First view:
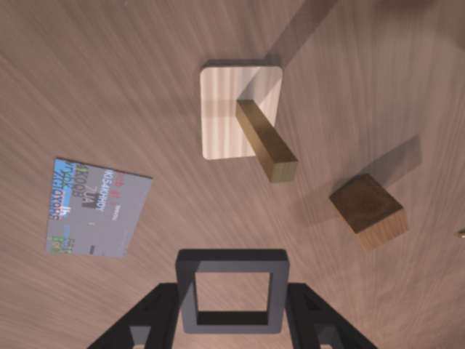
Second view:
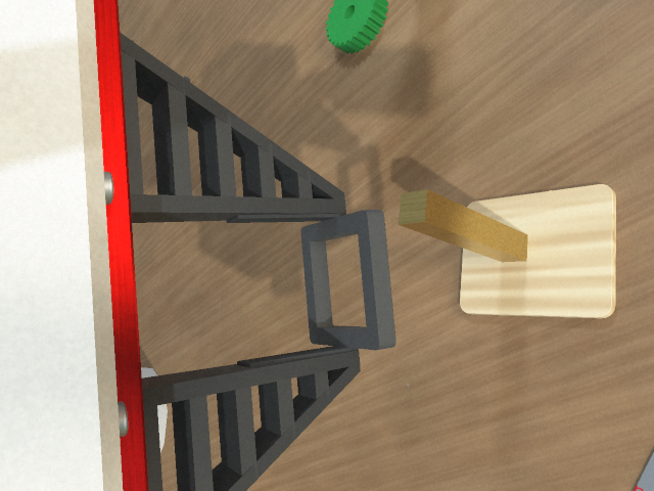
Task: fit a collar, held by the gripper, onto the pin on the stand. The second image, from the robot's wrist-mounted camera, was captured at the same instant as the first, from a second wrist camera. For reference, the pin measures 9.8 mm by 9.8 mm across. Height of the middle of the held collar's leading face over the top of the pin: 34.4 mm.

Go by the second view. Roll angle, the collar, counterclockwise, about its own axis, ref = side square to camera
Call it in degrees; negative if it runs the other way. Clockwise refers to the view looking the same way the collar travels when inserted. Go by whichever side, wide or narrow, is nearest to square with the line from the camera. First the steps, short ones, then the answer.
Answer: Across its leading end, its midline runs from [347, 218] to [358, 344]
Square to the camera, that would run from [347, 218] to [358, 344]
So it's rolled about 0°
=> 0
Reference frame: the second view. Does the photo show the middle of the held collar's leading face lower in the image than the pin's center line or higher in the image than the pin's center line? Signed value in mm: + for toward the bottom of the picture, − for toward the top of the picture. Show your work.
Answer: Leading end at [352, 280], pin at [412, 207]
Gap along the axis ≈ 34.4 mm
Pushed straight on, it lands at [439, 301]
Its miss has a component of 80.6 px toward the bottom of the picture
Scale that way ≈ 3.53 px/mm
Offset = 80.6 / 3.53 = 22.8 mm
=> 22.8
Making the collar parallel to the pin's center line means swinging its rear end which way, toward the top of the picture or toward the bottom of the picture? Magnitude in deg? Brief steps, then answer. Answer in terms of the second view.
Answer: Leading end at [352, 280]
10 mm back along its center line: [314, 284]
If it were straight, that would be at [321, 273]
The difference has a component of 12.6 px toward the bottom of the picture
At about 4.56 px/mm, that's 12.6 / 4.56 = 2.8 mm
Its rear end leans asin(2.8 / 10) = 16° that way, so its leading end points toward the top of the picture
=> 16° up
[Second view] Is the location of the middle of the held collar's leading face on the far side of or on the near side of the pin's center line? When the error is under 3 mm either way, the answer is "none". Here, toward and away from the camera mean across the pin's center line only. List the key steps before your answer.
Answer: The second view: leading end at [352, 280], pin at [412, 207]
The first view: leading end at [232, 286], pin at [284, 172]
Let g be the gap along the axis, d the offset away from the second view's camera, and s the offset downward in the second view
s ≈ 22.8 mm
In the second view it looks 6.1 mm out along the axis: 0.66 g + 0.75 d - 0.08 s = 6.1
In the first view it looks 20.4 mm out along the axis: 0.71 g - 0.44 d - 0.55 s = 20.4
Solving: g = 34.3 mm, d = -19.6 mm
=> near side
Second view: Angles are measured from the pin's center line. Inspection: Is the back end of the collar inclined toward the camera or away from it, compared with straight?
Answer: The back end is inclined 8° away from the camera.
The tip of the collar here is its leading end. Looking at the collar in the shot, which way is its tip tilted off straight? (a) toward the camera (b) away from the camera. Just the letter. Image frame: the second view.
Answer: a
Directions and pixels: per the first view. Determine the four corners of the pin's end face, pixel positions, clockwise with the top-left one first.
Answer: [274, 163], [298, 161], [293, 181], [270, 183]
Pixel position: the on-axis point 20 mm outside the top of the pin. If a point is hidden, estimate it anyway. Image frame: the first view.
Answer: [307, 209]
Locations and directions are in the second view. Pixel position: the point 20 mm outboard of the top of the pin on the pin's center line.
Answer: [367, 189]
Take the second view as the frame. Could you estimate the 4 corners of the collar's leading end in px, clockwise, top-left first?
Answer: [316, 227], [384, 208], [397, 347], [326, 341]
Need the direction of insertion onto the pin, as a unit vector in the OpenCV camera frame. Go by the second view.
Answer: [0.72, 0.20, 0.67]
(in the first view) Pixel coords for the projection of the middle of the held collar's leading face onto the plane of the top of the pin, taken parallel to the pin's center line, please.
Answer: [213, 203]
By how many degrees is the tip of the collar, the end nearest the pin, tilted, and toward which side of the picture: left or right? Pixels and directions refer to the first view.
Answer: 7° to the right
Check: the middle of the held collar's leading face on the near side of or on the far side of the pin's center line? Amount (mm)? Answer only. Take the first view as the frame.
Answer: 0.9 mm to the far side
